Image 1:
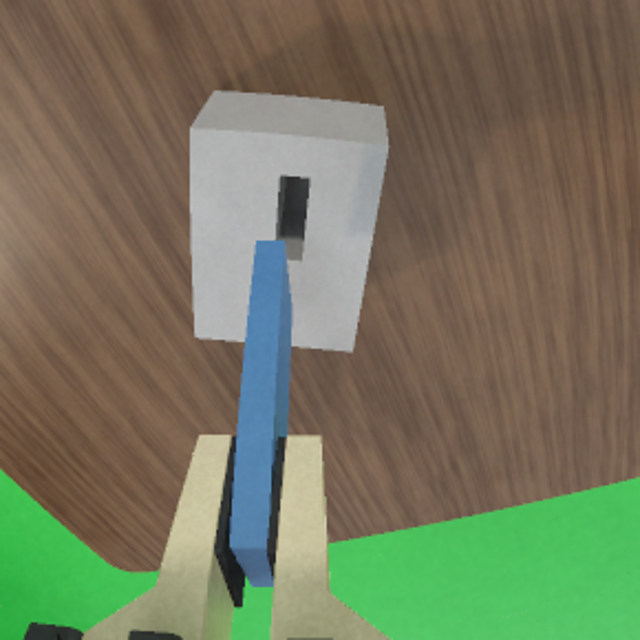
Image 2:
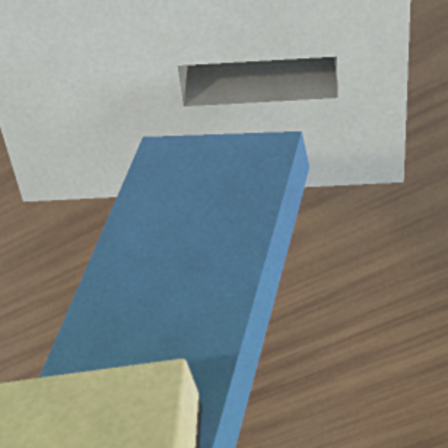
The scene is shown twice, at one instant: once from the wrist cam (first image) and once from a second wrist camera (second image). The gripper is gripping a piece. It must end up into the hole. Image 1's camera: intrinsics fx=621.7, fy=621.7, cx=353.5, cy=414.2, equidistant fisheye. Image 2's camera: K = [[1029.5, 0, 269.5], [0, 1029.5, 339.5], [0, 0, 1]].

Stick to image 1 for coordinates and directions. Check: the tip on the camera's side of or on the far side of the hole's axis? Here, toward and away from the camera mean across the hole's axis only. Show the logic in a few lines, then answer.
Image 1: tip at [275, 276], hole at [291, 219]
Image 2: tip at [226, 150], hole at [258, 82]
Let g be the gap along the axis, d the offset away from image 1's camera, and s the offset to the right in image 1
s ≈ -1.3 mm
In image 1 it looks 12.1 mm out along the axis: 0.49 g + 0.87 d + 0.01 s = 12.1
In image 2 it looks -4.0 mm across the axis (right is positive): -1.0 d = -4.0
Solving: g = 17.6 mm, d = 4.0 mm
Answer: Far side
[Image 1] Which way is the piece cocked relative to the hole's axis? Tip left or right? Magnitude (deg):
4° left
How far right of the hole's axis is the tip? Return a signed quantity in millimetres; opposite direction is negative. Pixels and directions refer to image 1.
-1.3
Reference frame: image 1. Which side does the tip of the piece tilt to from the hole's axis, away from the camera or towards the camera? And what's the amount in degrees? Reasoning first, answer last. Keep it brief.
If it were straight, the piece would be seen about 35° from end-on
It's seen about 46° from end-on
Its back end leans 46 - 35 = 11° away from the camera, so its tip points towards the camera
Answer: 11° towards
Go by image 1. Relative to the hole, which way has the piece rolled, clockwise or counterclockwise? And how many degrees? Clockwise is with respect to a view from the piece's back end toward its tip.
8° counterclockwise
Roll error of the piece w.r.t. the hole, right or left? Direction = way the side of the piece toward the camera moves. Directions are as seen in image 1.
Left
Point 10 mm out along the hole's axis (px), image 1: [287, 242]
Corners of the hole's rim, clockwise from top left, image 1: [279, 175], [310, 178], [302, 261], [274, 258]
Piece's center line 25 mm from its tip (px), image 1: [268, 376]
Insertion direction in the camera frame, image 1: [0.00, -0.73, 0.68]
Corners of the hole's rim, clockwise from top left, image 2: [177, 65], [336, 56], [337, 98], [183, 106]
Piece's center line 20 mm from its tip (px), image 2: [186, 264]
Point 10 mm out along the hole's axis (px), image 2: [258, 124]
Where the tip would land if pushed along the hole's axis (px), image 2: [229, 73]
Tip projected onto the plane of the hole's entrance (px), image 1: [283, 233]
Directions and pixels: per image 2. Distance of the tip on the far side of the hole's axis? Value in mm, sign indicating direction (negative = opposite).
-1.2
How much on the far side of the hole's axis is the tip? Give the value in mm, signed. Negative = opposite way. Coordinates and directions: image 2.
-1.2
